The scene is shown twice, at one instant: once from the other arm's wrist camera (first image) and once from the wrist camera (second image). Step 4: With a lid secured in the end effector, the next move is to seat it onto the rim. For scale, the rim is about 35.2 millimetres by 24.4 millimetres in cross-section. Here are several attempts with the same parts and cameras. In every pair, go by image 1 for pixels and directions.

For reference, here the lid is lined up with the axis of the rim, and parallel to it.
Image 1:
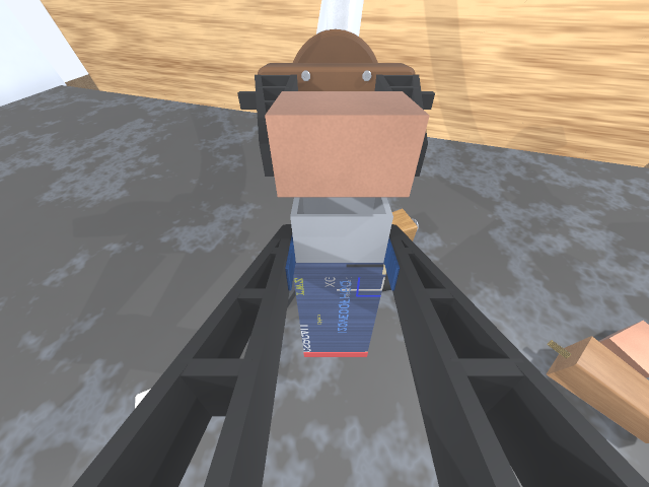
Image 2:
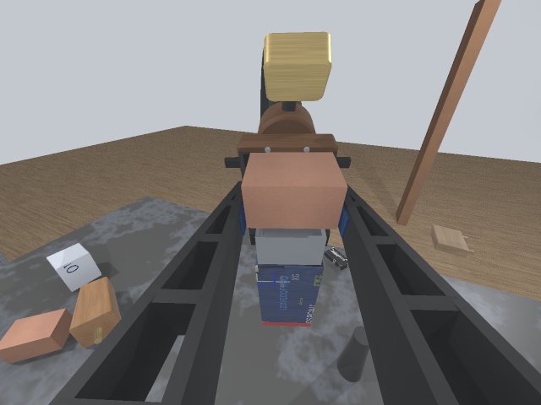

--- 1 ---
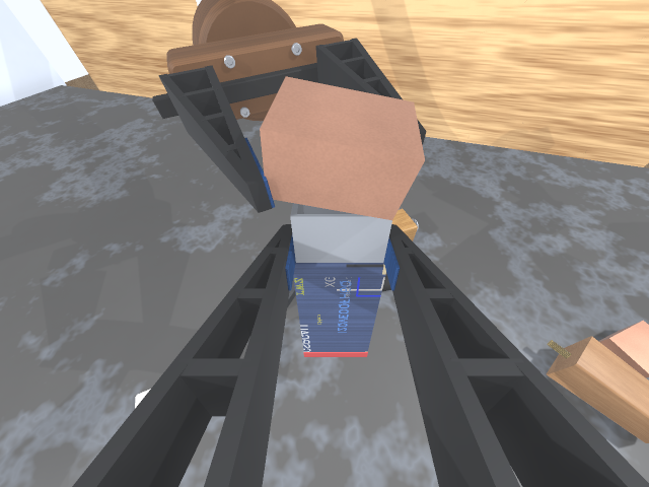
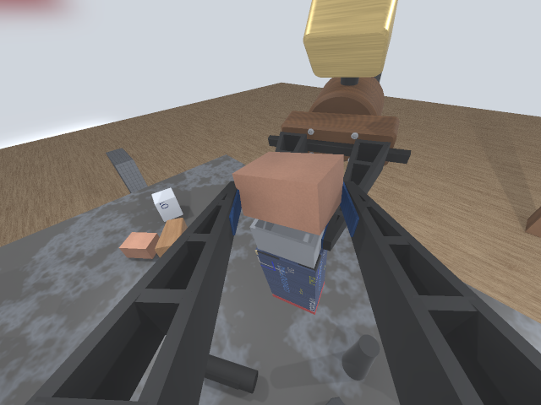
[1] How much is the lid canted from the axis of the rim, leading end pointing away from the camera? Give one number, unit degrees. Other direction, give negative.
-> 14

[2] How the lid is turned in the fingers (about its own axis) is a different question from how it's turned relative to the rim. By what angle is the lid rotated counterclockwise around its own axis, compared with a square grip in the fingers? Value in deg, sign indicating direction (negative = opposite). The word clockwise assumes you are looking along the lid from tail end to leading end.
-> -31

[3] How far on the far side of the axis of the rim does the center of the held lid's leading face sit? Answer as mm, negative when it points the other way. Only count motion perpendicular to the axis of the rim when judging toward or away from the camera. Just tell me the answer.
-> -1.3

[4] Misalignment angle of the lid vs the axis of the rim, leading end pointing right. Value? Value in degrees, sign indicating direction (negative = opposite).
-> -8

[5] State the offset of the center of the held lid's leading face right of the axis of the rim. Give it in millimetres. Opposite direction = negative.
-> -2.4
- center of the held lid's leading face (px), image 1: (334, 179)
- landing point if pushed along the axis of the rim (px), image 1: (334, 199)

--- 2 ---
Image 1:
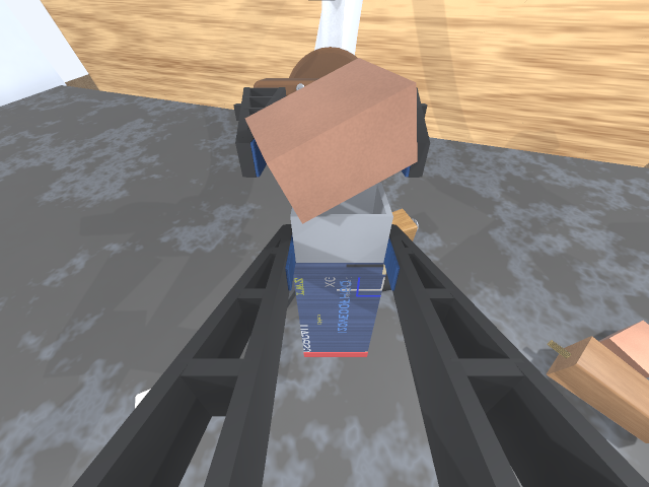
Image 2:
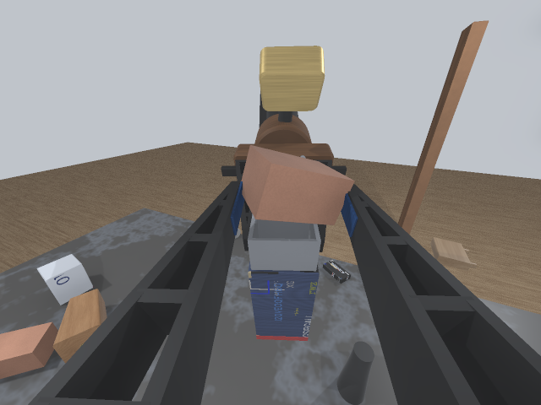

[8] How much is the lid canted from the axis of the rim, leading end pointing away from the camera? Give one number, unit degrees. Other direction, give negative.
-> 14

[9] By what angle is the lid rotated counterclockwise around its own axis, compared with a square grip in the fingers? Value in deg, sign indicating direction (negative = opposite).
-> 23

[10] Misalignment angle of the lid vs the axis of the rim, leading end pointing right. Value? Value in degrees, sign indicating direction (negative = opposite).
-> 16

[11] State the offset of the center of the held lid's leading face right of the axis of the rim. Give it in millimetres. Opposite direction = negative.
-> -0.4
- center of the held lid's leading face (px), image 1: (340, 170)
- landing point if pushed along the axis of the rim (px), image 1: (339, 197)

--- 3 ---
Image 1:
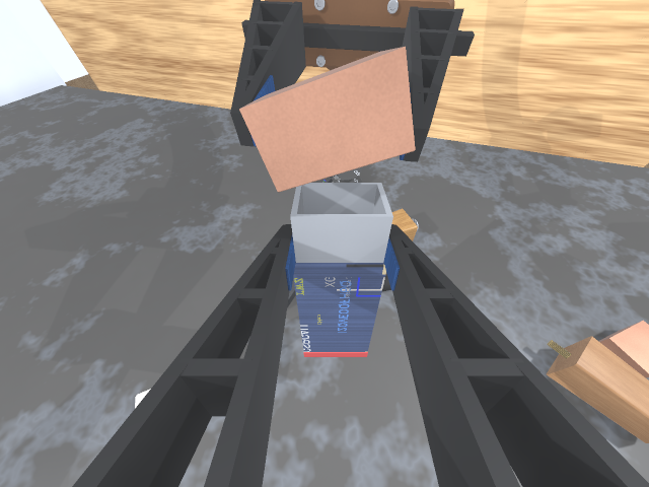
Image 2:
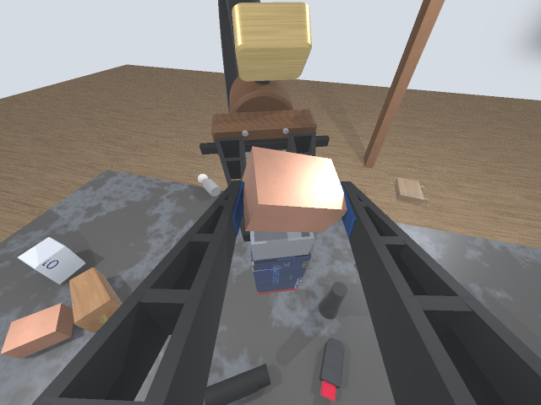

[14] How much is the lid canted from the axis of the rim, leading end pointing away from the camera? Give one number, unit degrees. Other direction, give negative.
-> -4

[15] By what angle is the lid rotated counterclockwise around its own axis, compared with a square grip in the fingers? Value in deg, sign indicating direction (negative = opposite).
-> 9

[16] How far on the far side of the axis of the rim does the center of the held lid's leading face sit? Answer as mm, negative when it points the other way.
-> -0.4

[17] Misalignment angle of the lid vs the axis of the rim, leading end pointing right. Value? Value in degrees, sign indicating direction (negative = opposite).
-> 17

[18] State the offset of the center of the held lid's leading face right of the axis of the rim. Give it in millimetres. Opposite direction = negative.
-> -0.5
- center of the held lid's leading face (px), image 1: (340, 156)
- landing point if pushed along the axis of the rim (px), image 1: (339, 198)

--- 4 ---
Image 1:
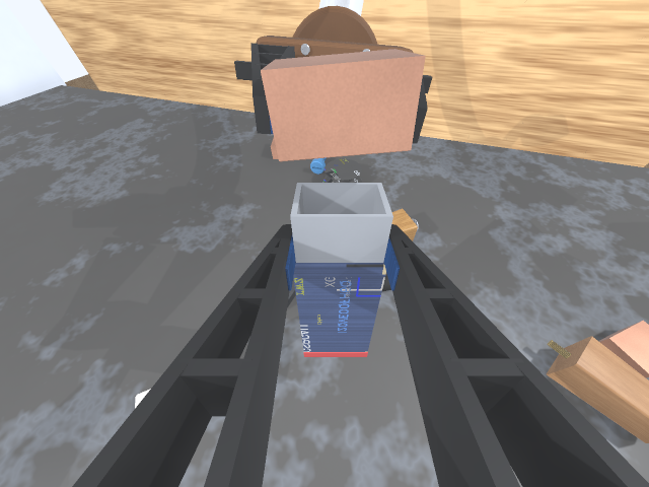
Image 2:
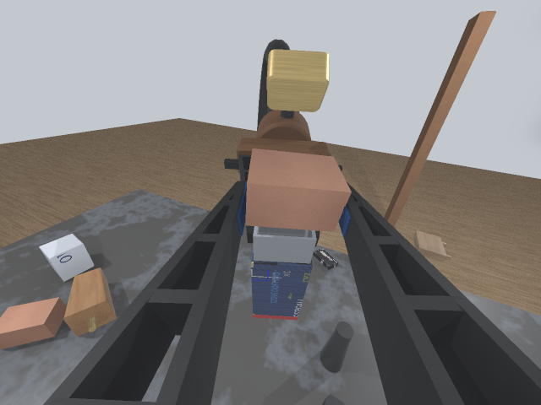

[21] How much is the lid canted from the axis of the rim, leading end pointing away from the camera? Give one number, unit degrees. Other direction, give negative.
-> 0

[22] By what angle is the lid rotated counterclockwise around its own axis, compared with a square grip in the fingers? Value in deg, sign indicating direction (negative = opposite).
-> 2

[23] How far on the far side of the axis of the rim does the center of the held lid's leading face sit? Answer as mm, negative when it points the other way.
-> 7.8

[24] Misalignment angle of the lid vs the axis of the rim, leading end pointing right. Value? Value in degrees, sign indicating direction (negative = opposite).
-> 4

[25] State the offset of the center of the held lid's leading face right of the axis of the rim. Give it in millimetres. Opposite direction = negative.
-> -0.7
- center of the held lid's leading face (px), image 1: (340, 140)
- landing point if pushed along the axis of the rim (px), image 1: (339, 187)
